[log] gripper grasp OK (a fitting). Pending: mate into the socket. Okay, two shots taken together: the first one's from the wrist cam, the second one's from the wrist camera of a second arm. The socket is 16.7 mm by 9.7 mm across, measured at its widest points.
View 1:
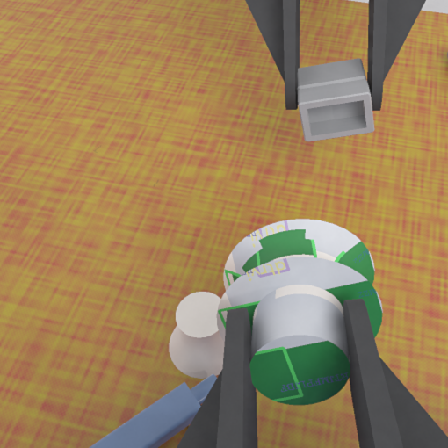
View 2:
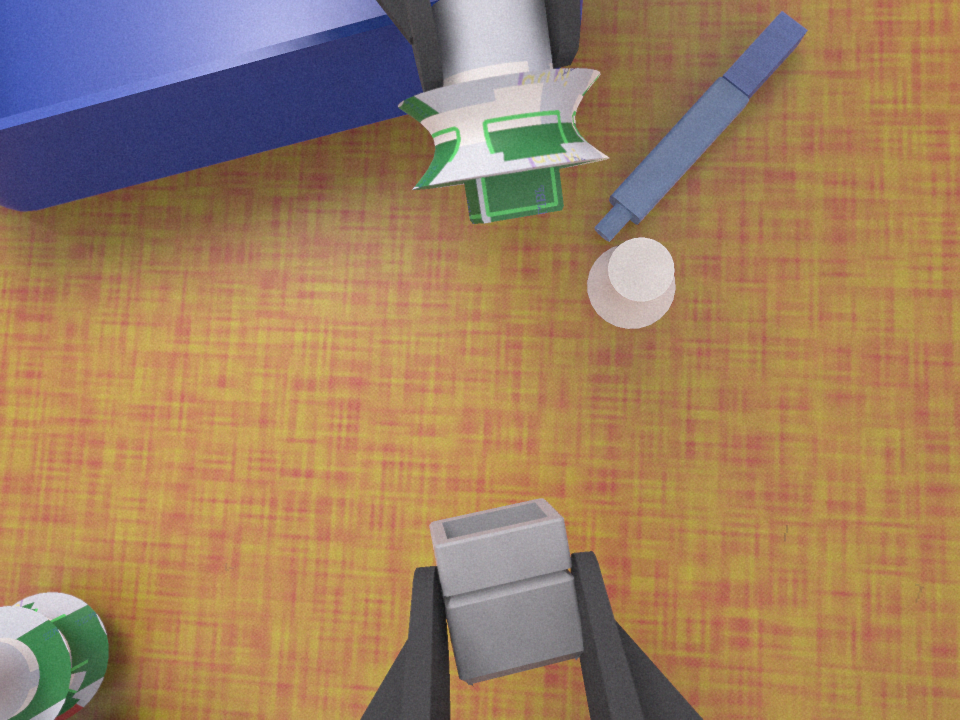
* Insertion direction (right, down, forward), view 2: [0.18, 0.98, 0.06]
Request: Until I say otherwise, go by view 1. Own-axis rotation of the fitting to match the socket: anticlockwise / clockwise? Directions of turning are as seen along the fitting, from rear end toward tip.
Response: Clockwise
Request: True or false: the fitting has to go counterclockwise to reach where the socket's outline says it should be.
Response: False.
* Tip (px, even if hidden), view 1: (298, 257)
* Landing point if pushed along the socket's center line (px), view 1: (293, 138)
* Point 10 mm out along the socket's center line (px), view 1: (339, 137)
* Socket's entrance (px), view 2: (493, 519)
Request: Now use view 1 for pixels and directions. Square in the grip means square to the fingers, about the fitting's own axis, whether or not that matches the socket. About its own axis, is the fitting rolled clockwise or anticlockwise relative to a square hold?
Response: Anticlockwise
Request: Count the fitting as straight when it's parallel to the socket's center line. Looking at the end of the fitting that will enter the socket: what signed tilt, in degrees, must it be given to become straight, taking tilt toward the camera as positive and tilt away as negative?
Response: 9°
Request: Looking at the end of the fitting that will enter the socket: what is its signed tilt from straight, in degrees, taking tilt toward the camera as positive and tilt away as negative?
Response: -9°
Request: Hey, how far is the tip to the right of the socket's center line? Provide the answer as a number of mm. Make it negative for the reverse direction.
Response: -13.6
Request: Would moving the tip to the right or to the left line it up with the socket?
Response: Right
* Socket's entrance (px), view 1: (336, 118)
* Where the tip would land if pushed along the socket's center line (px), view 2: (565, 495)
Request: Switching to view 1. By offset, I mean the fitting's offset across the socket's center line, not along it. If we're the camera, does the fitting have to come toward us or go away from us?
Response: toward us
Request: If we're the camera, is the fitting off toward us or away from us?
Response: away from us
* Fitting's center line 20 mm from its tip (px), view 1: (298, 316)
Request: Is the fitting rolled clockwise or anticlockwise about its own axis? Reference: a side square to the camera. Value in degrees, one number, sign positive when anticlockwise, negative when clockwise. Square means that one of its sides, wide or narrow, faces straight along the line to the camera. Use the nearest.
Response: 15
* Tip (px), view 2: (516, 217)
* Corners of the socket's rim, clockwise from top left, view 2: (441, 522), (535, 502), (548, 516), (447, 539)
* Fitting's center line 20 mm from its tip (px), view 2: (499, 96)
